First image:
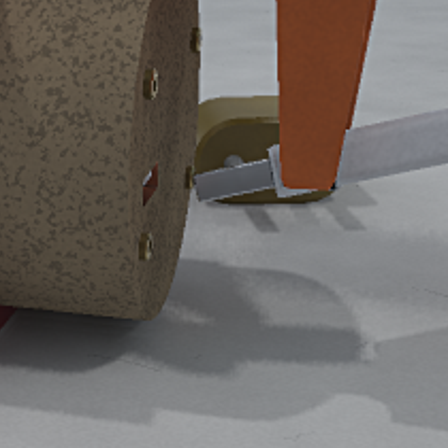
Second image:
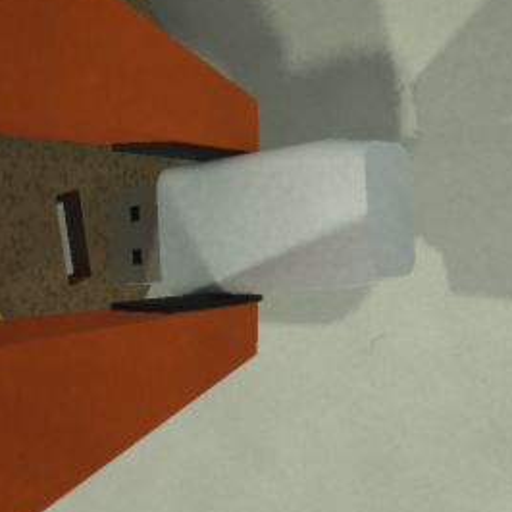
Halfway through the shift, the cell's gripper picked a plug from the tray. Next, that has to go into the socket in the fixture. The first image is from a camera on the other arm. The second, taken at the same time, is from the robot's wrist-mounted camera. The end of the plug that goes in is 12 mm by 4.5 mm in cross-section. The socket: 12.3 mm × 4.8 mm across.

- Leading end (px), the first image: [198, 187]
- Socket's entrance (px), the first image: [150, 184]
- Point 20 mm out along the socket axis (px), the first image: [275, 192]
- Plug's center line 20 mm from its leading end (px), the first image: [324, 161]
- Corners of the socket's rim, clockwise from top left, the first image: [158, 161], [157, 188], [142, 208], [143, 180]
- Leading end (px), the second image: [122, 238]
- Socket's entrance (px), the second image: [73, 237]
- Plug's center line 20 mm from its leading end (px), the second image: [229, 226]
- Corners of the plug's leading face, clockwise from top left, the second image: [105, 191], [134, 191], [138, 283], [110, 285]
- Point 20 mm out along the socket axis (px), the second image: [202, 238]
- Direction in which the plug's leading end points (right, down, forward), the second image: [-0.73, 0.08, 0.68]
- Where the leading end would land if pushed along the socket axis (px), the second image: [74, 237]
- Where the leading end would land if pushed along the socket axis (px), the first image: [150, 184]
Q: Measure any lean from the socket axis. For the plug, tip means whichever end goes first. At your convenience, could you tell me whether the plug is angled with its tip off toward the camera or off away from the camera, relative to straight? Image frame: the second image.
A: Away
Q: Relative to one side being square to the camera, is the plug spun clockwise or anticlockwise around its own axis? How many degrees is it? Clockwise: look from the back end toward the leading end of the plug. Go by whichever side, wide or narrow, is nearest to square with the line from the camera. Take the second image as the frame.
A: 4° clockwise
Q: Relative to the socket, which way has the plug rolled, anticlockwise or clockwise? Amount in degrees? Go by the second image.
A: 13° clockwise
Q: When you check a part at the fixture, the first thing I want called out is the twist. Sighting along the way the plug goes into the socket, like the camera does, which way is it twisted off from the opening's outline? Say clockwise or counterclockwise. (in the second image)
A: clockwise
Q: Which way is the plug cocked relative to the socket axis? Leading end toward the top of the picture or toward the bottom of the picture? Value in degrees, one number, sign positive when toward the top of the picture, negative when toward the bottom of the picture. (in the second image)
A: -4
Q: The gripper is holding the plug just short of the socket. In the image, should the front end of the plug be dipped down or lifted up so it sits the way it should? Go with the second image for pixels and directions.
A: up
